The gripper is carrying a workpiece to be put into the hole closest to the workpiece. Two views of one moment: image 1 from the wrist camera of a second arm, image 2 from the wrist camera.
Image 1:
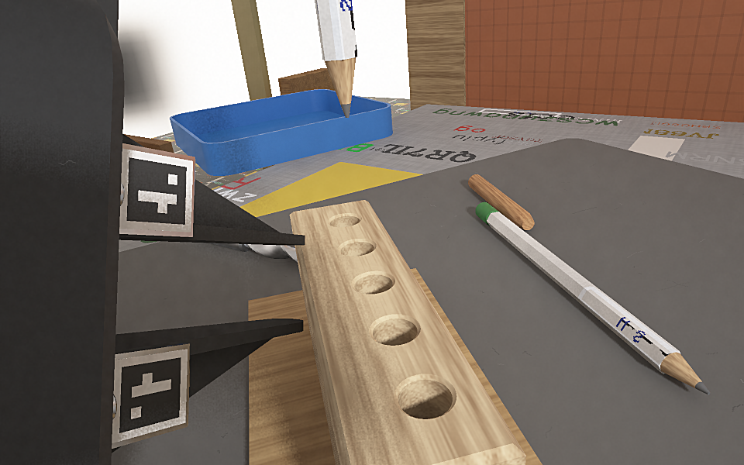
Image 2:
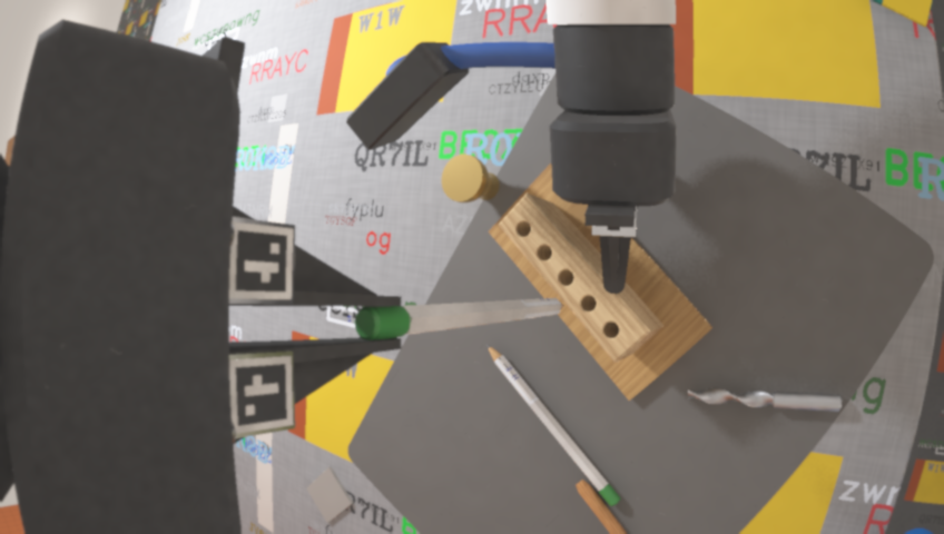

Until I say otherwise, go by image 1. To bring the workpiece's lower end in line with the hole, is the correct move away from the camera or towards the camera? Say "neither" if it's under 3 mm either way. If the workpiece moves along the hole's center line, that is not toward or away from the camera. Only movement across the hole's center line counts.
neither
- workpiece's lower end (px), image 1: x=347, y=117
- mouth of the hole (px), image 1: x=357, y=247
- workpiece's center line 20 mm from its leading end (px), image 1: x=336, y=32
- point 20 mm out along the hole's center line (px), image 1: x=349, y=180
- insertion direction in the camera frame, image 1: [0.08, 0.90, 0.43]
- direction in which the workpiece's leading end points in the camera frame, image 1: [0.10, 0.90, 0.42]
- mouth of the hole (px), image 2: x=588, y=303
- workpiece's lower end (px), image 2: x=563, y=305
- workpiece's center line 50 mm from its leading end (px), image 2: x=523, y=309
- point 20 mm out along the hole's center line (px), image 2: x=577, y=304
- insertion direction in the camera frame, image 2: [0.51, 0.02, 0.86]
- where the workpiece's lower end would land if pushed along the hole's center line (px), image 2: x=585, y=303
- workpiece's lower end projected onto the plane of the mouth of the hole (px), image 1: x=361, y=248
